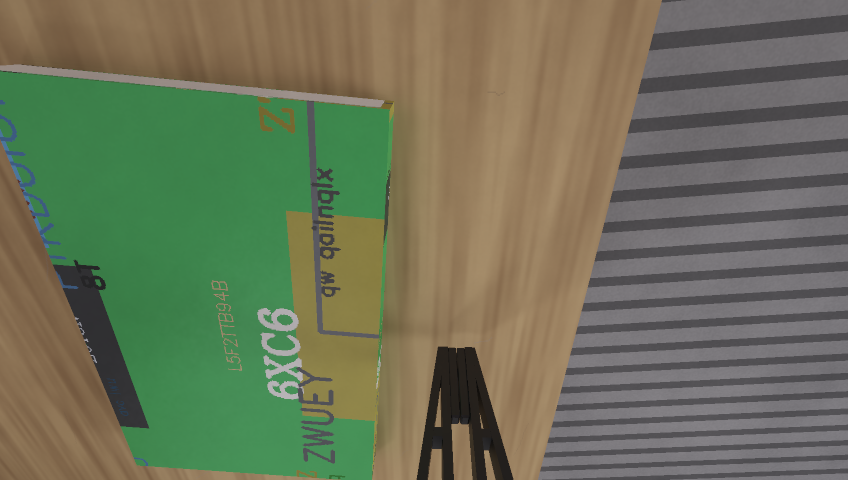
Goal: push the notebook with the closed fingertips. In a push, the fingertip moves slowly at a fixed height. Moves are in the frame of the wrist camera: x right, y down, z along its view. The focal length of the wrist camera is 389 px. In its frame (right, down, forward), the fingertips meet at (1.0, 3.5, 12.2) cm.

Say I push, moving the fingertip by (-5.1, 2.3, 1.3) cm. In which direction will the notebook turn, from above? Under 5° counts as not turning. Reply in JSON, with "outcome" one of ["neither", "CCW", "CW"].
{"outcome": "CW"}

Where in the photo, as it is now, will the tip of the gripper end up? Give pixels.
(304, 406)

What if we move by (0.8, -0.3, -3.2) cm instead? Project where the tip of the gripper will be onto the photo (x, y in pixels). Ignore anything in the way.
(500, 378)

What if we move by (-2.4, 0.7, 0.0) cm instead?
(380, 373)
